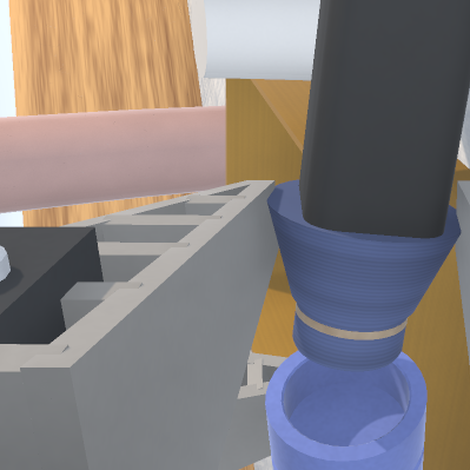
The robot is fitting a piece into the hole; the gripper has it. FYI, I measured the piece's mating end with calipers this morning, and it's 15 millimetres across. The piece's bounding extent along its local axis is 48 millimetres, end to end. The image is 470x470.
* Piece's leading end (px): (347, 343)
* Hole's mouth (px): (346, 392)
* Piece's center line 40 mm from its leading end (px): (390, 46)
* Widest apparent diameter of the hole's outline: 126 px
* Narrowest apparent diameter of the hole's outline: 96 px
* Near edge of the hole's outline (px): (348, 444)
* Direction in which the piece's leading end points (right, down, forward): [-0.15, 0.95, 0.26]
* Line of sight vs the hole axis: 42 degrees
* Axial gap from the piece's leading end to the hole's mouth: 5.9 mm
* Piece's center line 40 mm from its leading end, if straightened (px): (340, 62)
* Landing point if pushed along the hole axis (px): (348, 374)

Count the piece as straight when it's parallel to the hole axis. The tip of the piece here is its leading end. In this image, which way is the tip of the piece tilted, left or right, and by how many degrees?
Left, 9 degrees

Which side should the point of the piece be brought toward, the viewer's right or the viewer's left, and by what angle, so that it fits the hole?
The viewer's right, 9°

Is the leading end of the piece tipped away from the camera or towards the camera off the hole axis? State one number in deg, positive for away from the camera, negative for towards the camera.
-15

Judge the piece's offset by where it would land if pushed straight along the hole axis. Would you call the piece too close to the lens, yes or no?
No
